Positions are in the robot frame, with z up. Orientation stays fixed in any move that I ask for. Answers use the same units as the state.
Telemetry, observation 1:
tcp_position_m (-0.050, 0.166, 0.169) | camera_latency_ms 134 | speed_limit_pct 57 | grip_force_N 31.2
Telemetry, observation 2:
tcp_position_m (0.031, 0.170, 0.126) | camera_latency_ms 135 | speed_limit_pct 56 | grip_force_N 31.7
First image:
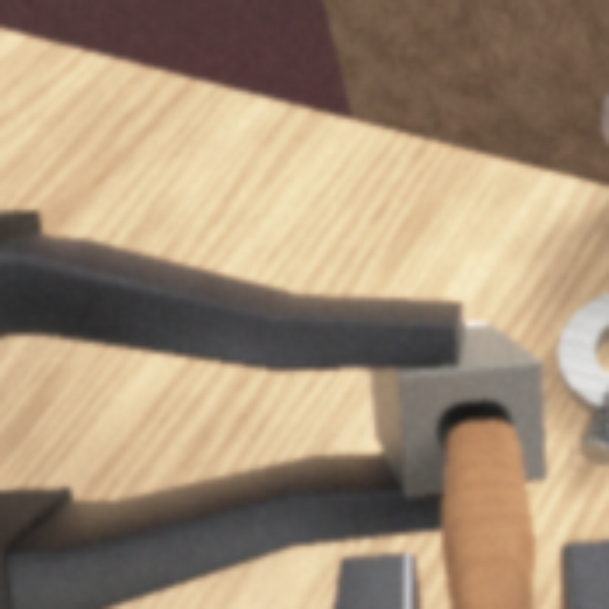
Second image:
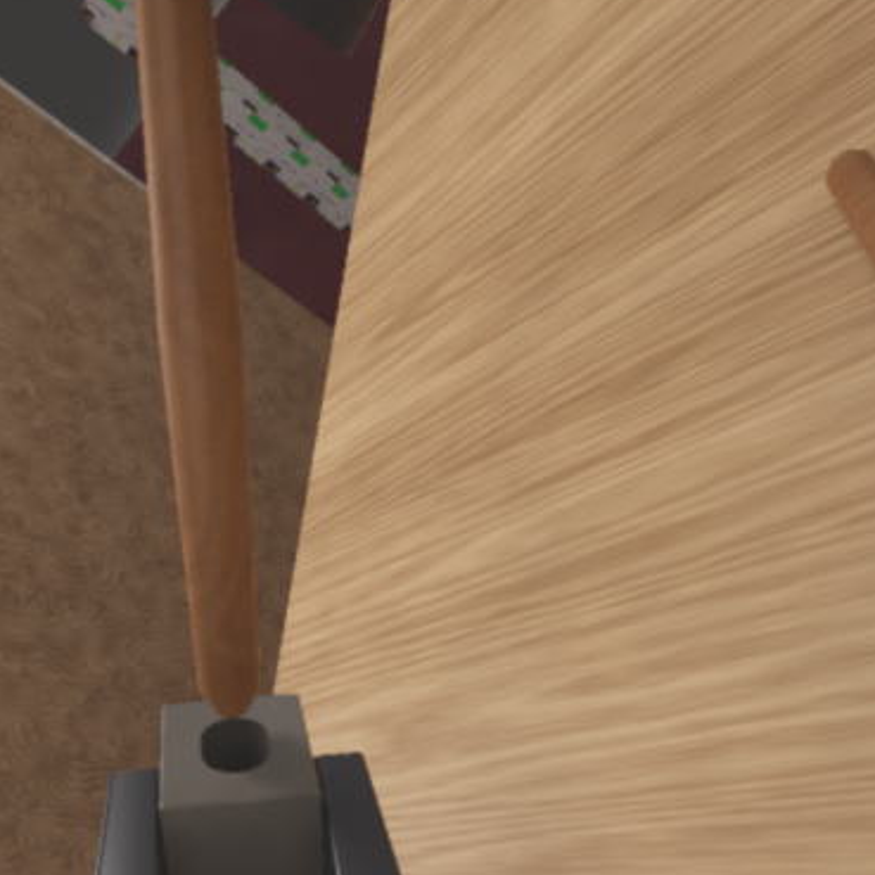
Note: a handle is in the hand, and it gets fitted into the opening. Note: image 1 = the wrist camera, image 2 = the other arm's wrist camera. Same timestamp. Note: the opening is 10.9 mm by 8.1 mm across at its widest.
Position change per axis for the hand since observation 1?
(0.081, 0.004, -0.043)
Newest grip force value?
31.7 N
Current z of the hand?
0.126
